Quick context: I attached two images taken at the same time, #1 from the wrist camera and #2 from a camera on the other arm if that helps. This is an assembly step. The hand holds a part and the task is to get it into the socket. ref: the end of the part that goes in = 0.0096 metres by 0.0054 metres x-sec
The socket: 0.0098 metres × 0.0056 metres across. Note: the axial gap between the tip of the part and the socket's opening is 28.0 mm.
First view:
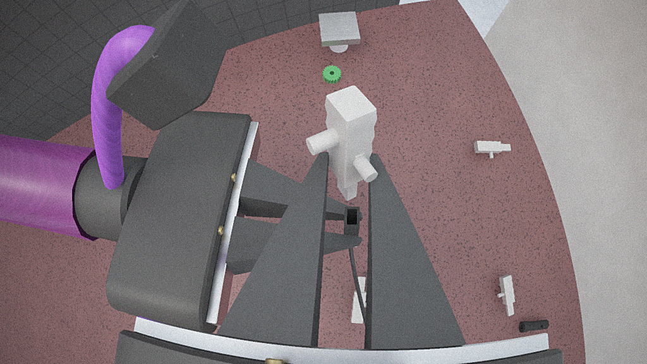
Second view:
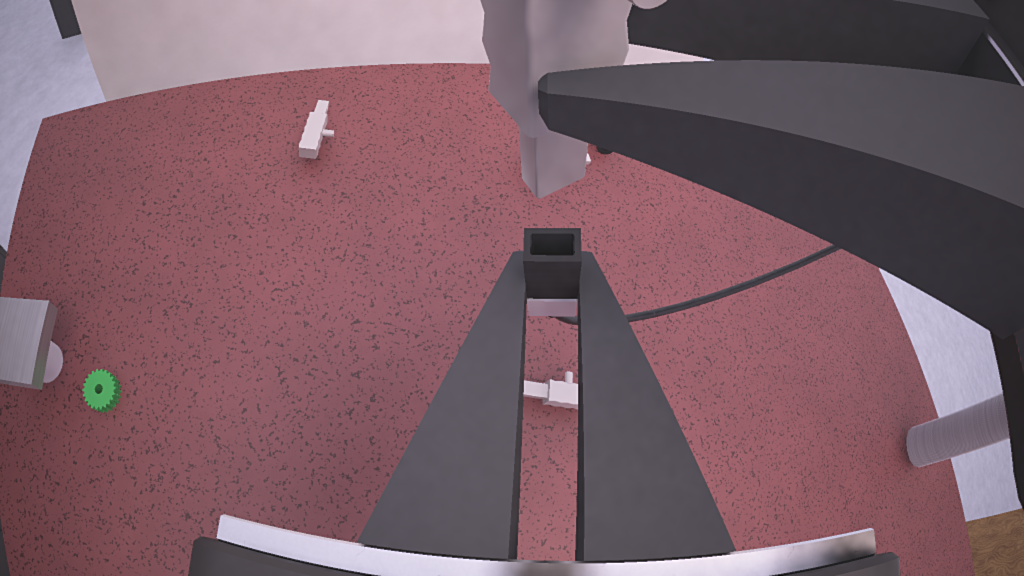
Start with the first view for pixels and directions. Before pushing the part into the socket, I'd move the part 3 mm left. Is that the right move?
Not yet. That move goes the wrong way. Turn the part 31.8° clockwise, as seen from its back end. Move the part 3 mm right. Then slide it straight in.
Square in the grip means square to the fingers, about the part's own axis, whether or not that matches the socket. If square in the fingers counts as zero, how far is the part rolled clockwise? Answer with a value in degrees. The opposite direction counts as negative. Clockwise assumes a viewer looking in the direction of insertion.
-31.8
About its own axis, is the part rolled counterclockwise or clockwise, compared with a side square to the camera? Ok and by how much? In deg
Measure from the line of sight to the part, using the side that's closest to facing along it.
32.9° counterclockwise
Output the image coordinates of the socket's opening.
(352, 216)
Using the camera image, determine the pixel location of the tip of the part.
(346, 191)
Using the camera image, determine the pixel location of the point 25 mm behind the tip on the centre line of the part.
(348, 161)
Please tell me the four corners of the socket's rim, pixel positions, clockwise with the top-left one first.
(347, 208), (357, 209), (356, 224), (346, 224)
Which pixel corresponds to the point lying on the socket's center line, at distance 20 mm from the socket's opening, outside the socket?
(353, 199)
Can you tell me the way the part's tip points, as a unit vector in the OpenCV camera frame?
[0.04, 0.52, 0.85]
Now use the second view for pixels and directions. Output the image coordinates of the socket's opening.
(552, 244)
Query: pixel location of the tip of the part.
(553, 177)
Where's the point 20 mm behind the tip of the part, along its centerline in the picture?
(554, 87)
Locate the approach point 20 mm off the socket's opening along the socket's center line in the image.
(552, 189)
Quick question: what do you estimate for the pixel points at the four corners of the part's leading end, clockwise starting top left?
(522, 178), (567, 157), (584, 177), (538, 199)
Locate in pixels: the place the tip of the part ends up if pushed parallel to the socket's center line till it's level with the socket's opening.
(553, 258)
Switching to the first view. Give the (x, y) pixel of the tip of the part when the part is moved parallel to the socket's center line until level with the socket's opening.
(345, 216)
